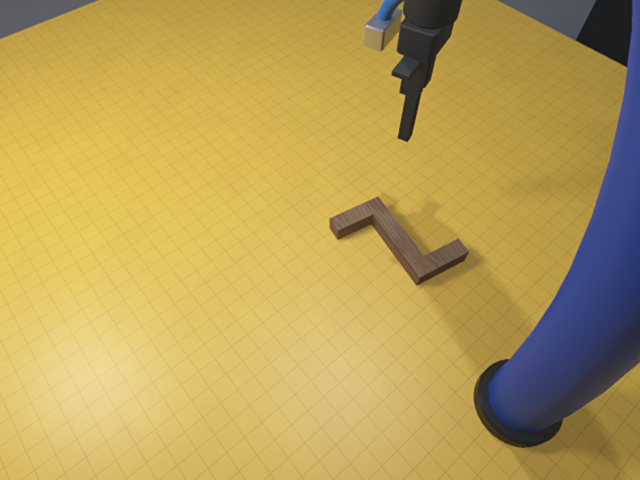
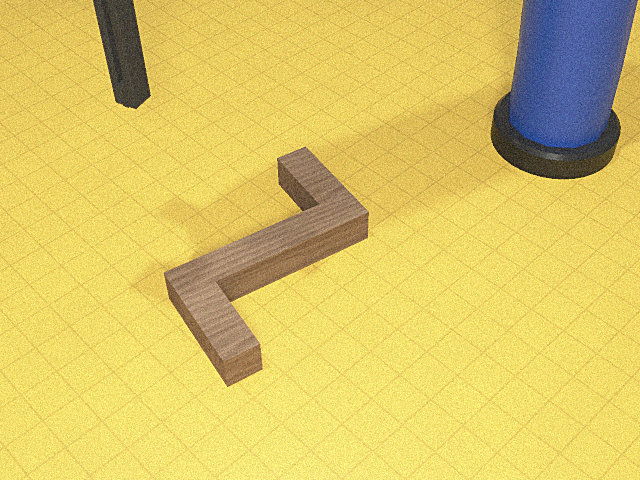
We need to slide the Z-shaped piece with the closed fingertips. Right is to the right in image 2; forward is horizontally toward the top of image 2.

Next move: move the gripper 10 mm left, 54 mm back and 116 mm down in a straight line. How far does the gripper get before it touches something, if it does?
All the way
